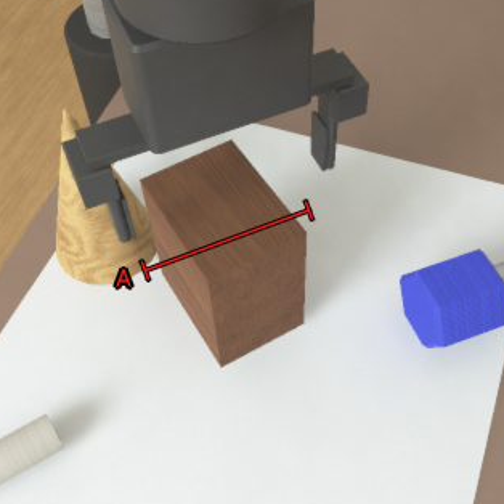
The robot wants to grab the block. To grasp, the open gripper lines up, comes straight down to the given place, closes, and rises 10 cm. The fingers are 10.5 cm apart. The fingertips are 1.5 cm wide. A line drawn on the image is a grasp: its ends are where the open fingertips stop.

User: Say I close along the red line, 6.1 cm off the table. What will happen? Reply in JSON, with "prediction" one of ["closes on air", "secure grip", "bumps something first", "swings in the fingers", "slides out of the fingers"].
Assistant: {"prediction": "secure grip"}
